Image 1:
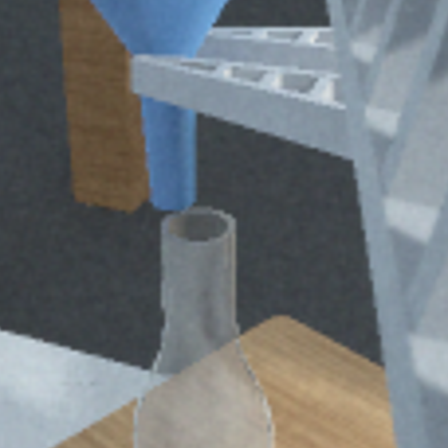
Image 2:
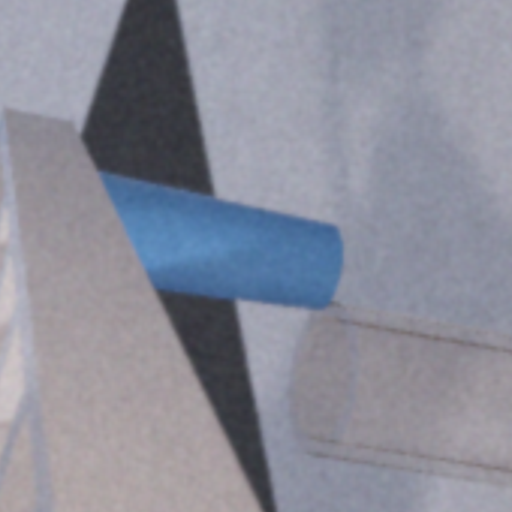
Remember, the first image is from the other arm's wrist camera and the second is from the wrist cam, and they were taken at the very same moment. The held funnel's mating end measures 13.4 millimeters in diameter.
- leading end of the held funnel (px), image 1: [173, 200]
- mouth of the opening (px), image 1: [198, 226]
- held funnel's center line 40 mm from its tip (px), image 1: [164, 52]
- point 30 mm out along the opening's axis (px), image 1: [196, 112]
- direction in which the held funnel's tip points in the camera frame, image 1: [0.02, 0.80, 0.60]
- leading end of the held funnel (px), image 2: [323, 266]
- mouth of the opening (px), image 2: [321, 377]
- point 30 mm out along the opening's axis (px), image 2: [75, 335]
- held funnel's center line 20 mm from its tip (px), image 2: [163, 238]
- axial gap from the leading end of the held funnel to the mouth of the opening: 0.09 cm
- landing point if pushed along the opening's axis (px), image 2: [330, 268]
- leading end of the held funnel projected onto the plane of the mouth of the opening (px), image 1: [173, 203]

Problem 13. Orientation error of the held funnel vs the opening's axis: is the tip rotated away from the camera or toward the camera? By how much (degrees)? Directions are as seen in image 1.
away, 1 deg

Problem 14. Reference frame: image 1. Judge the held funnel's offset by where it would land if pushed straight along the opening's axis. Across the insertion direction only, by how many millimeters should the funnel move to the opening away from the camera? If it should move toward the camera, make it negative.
-11.8 mm

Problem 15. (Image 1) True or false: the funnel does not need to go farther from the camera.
True

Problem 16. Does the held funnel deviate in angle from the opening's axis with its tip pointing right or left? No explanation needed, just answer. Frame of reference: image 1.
right

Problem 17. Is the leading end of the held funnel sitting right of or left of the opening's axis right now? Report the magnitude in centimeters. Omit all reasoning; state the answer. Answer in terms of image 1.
left, 0.60 cm

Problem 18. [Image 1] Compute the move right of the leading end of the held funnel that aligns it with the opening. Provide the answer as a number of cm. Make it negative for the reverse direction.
0.60

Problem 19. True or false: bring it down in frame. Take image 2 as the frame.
True

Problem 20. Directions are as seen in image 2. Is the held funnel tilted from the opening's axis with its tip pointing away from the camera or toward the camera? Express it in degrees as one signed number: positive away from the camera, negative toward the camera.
-2
